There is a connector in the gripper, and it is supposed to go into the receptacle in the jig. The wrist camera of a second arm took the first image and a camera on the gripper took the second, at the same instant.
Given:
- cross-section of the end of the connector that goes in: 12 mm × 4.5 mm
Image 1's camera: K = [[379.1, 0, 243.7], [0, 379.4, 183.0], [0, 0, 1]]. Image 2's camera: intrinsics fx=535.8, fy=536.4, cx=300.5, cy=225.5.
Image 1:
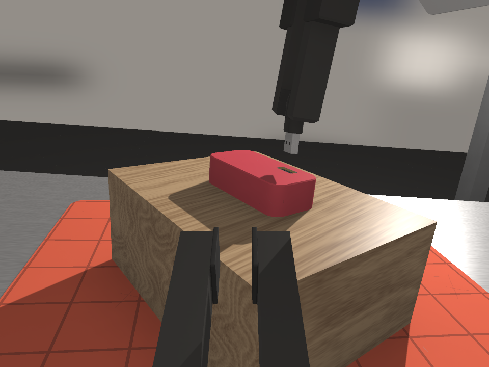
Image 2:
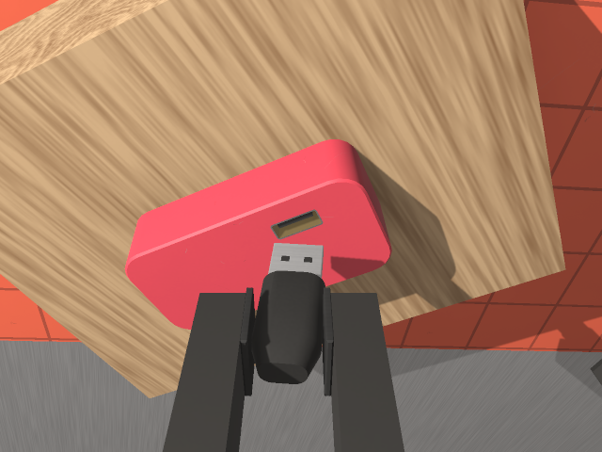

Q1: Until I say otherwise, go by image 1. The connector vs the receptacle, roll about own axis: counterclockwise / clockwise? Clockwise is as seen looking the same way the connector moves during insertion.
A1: Clockwise
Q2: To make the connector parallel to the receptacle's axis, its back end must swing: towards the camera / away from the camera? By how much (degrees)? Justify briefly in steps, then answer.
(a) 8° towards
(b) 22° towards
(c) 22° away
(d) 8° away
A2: If it were straight, the connector would be seen about 76° from end-on
It's seen about 84° from end-on
Its back end leans 84 - 76 = 8° away from the camera, so its tip points towards the camera
Final answer: a
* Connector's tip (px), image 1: (290,152)
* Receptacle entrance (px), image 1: (286,170)
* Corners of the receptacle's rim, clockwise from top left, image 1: (276,167), (282,166), (296,172), (290,173)
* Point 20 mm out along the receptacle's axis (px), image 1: (290,137)
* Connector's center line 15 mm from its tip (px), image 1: (293,127)
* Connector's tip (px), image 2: (298,250)
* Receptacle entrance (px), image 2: (296,224)
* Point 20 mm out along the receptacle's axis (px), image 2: (300,281)
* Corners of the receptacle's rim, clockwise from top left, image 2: (271,226), (314,210), (322,223), (279,238)
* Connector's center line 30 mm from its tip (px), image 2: (285,348)
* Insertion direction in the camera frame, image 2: [-0.05, -0.65, 0.76]
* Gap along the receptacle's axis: 10.8 mm
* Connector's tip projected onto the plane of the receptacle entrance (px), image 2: (296,221)
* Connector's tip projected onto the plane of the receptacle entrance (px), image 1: (288,170)
